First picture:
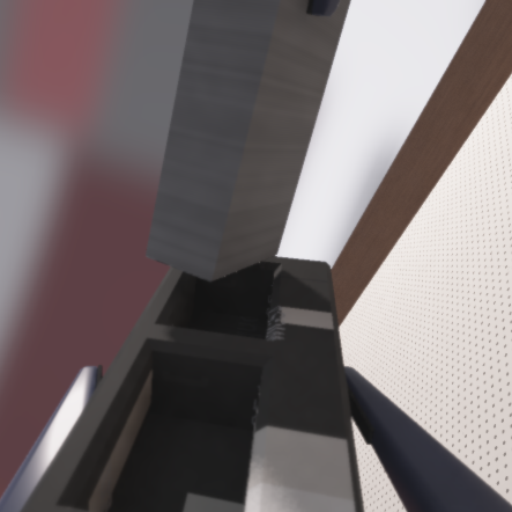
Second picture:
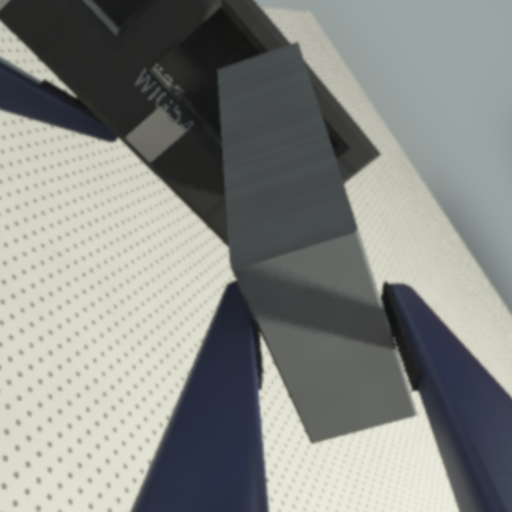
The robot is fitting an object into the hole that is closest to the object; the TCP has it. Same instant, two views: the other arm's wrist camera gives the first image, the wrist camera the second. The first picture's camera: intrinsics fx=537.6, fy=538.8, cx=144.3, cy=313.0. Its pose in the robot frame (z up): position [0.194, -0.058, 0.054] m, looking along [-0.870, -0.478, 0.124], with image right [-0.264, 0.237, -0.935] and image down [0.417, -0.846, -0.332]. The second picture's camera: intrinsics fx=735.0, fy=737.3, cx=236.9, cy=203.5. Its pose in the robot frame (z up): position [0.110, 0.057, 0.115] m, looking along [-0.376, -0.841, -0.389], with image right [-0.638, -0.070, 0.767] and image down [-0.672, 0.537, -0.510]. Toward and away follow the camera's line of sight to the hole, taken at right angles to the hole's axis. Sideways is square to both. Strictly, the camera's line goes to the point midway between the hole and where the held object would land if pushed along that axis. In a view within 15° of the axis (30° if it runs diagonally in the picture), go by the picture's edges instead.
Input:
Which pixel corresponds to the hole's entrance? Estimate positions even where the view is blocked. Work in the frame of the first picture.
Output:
[226, 289]
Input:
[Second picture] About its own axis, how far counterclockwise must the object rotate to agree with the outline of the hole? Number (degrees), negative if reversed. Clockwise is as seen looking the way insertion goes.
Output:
+20
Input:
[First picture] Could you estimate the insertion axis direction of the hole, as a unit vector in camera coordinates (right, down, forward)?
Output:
[-0.02, 0.90, 0.44]
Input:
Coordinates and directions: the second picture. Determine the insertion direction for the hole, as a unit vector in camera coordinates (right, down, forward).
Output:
[-0.10, -0.41, 0.91]
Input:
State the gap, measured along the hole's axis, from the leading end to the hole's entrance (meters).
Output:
0.0064
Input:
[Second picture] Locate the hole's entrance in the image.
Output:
[247, 112]
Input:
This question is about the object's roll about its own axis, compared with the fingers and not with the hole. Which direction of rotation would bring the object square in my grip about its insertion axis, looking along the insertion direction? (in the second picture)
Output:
Clockwise
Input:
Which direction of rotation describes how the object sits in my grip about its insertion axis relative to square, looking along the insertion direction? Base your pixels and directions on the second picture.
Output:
Counterclockwise
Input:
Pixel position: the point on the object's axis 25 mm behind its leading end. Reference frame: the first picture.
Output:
[237, 172]
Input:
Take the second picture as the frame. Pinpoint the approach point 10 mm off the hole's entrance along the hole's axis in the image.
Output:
[251, 124]
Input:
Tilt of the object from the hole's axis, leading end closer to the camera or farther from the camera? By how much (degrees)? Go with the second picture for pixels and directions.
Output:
7° closer
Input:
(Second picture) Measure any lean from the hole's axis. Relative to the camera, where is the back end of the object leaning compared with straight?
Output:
Away from the camera
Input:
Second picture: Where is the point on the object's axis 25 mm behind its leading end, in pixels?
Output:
[295, 182]
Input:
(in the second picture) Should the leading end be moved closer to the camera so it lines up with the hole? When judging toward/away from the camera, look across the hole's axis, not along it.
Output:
Yes
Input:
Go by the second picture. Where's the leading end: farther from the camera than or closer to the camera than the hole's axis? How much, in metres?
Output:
0.0071 m farther
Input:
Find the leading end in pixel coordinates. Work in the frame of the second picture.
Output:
[285, 132]
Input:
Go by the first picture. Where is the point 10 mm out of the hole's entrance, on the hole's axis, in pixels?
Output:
[229, 256]
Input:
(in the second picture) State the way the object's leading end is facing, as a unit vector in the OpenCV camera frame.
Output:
[-0.05, -0.54, 0.84]
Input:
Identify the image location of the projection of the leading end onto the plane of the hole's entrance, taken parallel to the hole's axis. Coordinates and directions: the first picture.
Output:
[214, 276]
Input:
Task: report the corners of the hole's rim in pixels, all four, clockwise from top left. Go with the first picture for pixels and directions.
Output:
[197, 256], [275, 264], [266, 335], [163, 321]
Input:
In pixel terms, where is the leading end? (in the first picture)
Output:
[216, 256]
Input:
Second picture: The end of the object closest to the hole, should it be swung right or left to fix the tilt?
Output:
It should be swung left.
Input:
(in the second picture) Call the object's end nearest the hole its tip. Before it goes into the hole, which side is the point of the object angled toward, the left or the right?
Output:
It's angled toward the right.
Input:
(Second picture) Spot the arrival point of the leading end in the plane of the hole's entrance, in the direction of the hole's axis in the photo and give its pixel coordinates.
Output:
[281, 125]
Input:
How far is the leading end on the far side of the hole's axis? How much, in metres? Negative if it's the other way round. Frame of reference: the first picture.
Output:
+0.0093
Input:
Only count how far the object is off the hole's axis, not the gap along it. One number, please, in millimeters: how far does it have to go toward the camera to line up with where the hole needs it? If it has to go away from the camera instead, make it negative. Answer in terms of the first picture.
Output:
+9.3 mm
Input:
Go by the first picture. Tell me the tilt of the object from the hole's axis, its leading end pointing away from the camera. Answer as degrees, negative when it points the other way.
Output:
-4
